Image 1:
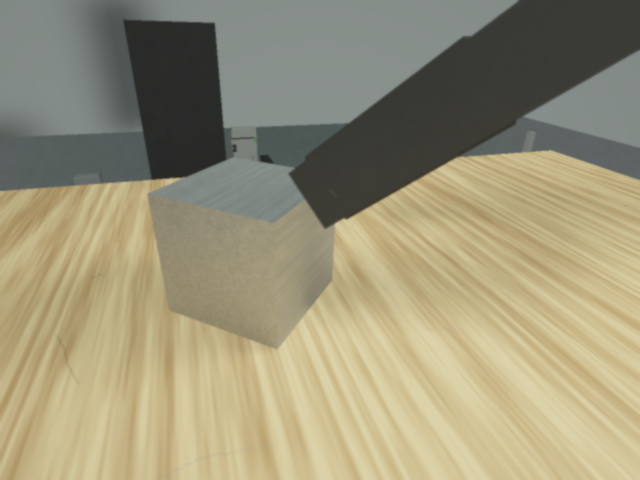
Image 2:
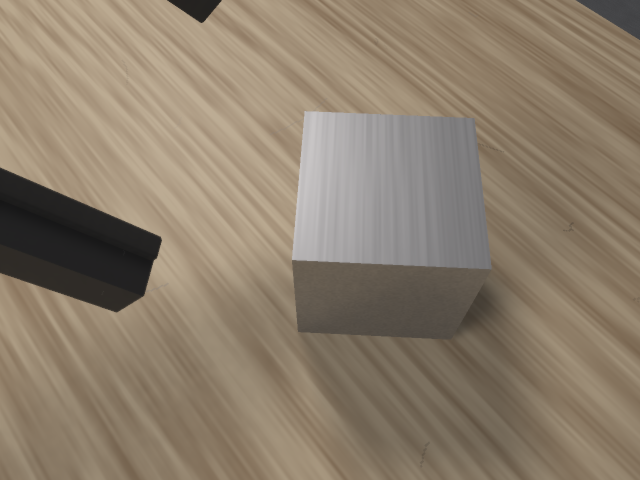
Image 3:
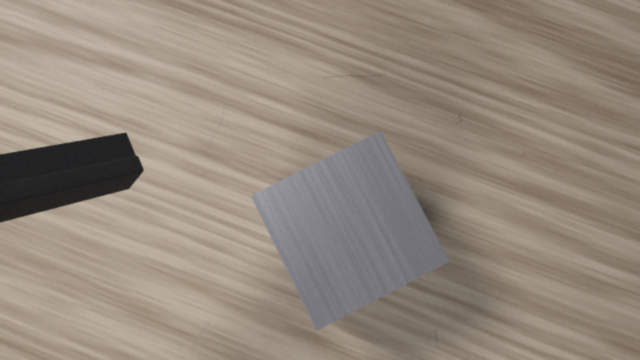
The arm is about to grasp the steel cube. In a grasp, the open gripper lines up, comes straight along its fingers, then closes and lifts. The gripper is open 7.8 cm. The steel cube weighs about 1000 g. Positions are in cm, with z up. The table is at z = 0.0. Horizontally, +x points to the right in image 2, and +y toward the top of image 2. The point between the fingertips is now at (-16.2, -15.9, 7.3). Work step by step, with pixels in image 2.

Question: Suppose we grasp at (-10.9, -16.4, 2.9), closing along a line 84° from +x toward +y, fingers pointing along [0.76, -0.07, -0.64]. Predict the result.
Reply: Open fingertips: (376, 344) and (387, 128)
Their height above the table: 2.9 cm
Way in: clear.
The fingers overlap it by 3.4 cm from their tips.
Width at the pads: 5.1 cm
Once gripped, the pads press on it head-on.
Weight: about 1000 g
Center of mass: (381, 230)
The pads can hold that.
Answer: It's held firmly, and lifts cleanly.
